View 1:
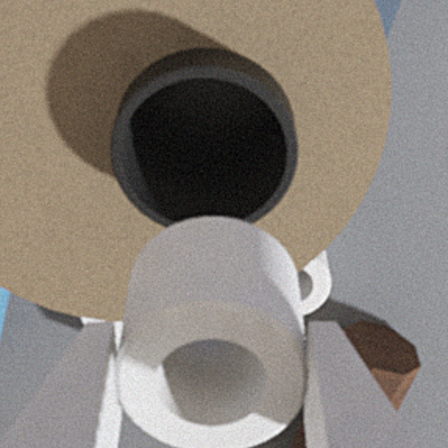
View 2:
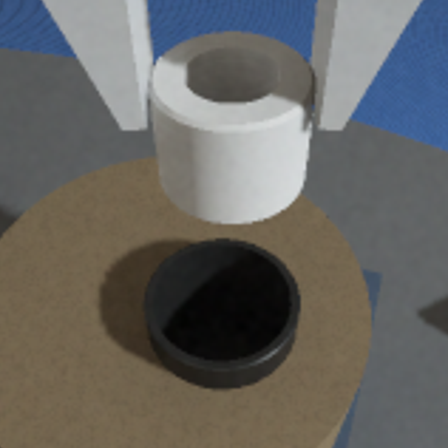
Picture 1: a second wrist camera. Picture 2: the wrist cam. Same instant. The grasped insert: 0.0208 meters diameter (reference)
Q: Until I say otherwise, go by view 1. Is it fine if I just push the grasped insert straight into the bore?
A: Yes. It's lined up and straight, so push it straight in.
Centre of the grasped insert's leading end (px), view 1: (213, 289)
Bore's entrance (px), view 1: (204, 155)
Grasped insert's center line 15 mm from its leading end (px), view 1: (212, 368)
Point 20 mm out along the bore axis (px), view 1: (201, 218)
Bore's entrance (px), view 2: (221, 299)
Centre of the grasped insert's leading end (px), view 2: (232, 168)
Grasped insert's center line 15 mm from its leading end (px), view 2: (232, 89)
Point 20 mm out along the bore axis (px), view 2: (220, 235)
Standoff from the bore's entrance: 37 mm
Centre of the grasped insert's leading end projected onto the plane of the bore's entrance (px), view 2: (231, 302)
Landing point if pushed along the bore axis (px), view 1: (216, 159)
